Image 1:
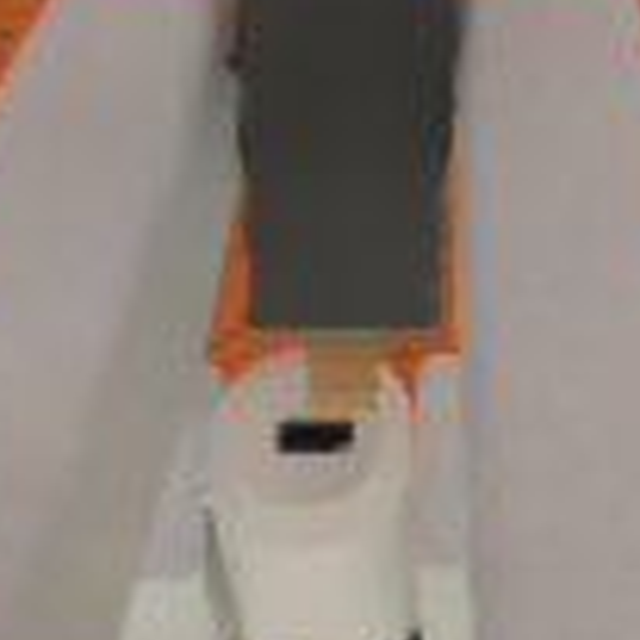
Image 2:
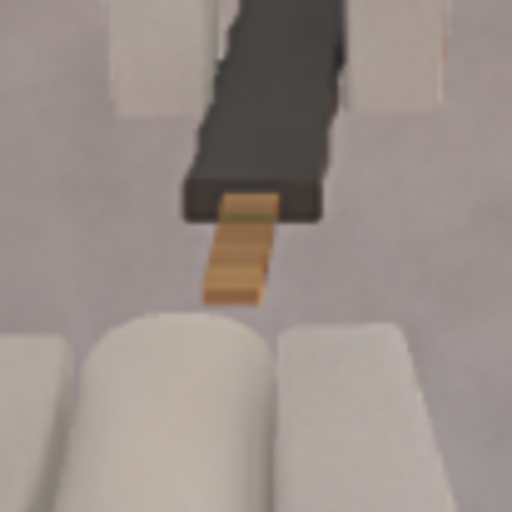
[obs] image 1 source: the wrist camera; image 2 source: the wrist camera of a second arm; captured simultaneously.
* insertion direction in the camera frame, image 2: [0.09, 0.34, -0.94]
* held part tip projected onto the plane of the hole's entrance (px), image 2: (225, 361)
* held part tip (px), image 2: (231, 296)
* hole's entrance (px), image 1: (315, 436)
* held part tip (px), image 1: (342, 400)
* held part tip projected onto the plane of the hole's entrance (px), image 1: (350, 455)
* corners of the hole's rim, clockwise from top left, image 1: (278, 421), (354, 418), (352, 451), (275, 454)
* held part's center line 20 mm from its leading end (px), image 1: (344, 263)
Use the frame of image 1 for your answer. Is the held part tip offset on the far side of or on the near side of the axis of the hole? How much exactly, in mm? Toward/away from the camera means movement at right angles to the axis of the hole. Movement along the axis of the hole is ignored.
2.0 mm to the near side
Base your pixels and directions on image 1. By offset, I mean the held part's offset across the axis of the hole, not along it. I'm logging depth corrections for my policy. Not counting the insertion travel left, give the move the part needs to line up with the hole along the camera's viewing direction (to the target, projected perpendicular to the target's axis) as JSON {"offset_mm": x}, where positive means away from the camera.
{"offset_mm": 2.0}
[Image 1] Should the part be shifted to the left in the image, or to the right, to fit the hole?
It should be shifted to the left.
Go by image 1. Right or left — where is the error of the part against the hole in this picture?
Right
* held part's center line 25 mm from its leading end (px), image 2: (263, 151)
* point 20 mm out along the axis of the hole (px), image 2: (206, 245)
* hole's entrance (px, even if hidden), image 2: (190, 379)
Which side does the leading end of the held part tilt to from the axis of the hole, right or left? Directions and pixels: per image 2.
left
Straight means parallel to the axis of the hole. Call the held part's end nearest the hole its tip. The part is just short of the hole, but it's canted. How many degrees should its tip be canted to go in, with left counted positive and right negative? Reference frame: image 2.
-4°
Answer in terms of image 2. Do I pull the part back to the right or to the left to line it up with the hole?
left
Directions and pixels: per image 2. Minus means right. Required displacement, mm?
2.4 mm
